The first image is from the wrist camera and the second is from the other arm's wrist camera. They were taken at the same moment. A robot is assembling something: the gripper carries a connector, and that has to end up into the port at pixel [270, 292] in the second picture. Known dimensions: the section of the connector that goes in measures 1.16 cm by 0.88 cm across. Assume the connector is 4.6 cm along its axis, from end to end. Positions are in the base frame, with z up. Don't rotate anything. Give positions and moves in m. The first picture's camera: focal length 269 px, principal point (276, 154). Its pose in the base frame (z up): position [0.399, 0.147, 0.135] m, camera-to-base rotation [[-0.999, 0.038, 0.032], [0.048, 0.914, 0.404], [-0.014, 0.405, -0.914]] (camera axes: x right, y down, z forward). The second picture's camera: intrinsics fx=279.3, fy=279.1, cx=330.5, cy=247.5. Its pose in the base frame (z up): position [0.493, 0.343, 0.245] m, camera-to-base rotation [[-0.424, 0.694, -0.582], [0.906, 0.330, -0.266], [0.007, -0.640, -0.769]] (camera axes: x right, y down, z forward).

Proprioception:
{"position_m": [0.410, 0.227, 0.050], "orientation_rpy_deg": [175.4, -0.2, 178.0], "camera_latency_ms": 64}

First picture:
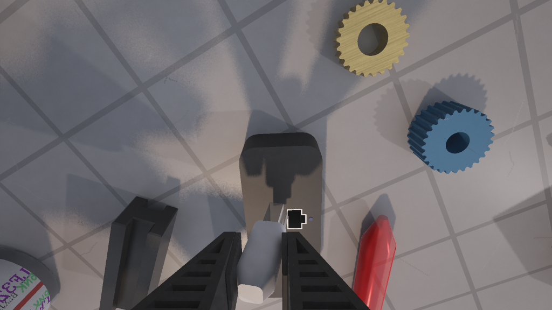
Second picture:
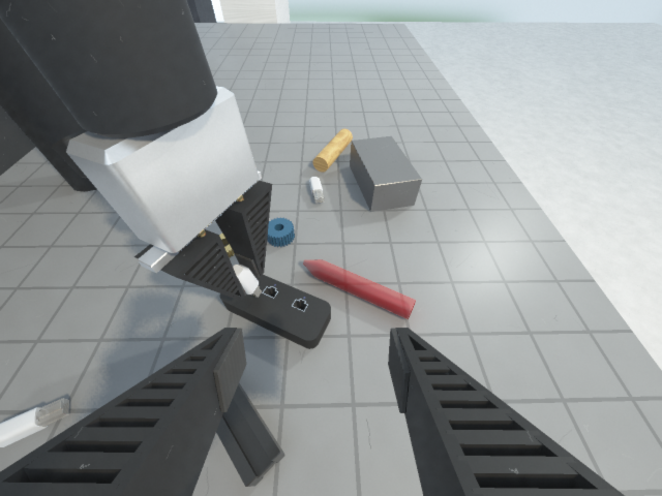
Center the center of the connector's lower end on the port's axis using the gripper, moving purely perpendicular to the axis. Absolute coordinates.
[0.401, 0.237, 0.050]
